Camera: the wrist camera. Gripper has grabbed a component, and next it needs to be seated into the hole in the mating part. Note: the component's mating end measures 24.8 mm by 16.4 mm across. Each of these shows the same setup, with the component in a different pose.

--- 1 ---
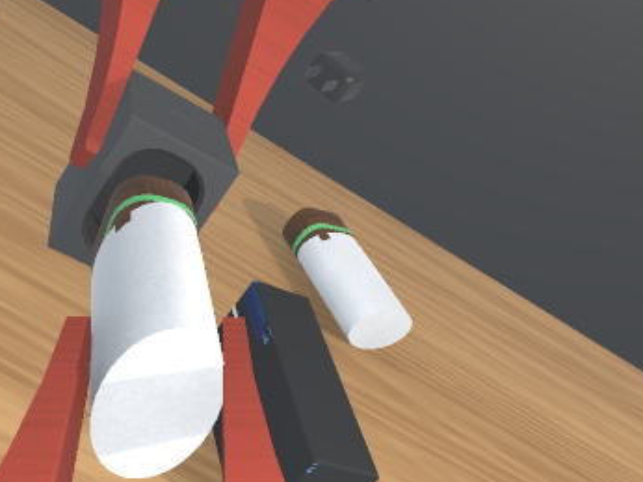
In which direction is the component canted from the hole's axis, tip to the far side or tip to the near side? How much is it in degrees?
near side, 1°
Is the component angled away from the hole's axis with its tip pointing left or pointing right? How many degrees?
left, 1°
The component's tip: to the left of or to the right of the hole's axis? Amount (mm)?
left, 1 mm
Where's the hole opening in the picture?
(143, 210)
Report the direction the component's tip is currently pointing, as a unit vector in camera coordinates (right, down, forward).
[-0.15, -0.42, 0.90]

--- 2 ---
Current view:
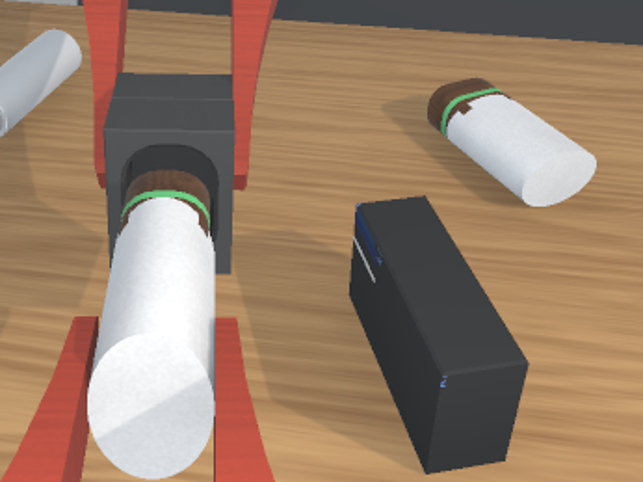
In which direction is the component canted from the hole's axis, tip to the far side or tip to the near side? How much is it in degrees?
0°
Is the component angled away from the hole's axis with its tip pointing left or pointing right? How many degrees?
0°
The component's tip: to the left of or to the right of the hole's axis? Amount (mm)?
0 mm
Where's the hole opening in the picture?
(169, 205)
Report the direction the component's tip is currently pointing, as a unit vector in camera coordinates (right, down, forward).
[-0.03, -0.45, 0.89]

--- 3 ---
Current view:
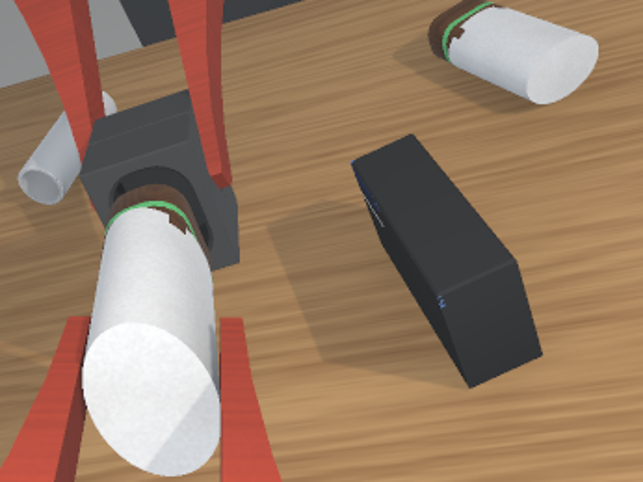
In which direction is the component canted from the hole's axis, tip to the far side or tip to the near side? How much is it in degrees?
far side, 6°
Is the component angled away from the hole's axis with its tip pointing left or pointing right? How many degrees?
left, 2°
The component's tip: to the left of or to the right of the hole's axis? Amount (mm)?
0 mm
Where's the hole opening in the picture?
(161, 221)
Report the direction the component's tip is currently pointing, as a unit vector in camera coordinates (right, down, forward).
[-0.07, -0.36, 0.93]

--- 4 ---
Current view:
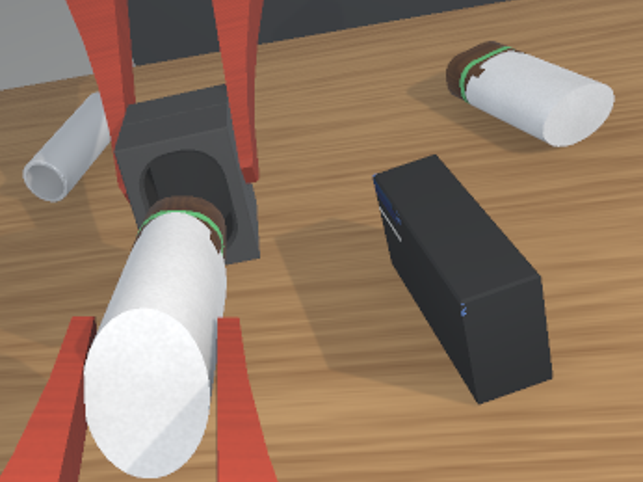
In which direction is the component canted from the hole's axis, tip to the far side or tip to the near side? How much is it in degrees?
far side, 6°
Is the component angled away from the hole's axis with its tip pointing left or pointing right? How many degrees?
right, 4°
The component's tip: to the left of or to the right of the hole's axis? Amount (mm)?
0 mm
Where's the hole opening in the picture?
(188, 207)
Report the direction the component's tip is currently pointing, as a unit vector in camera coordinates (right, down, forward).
[0.04, -0.29, 0.96]
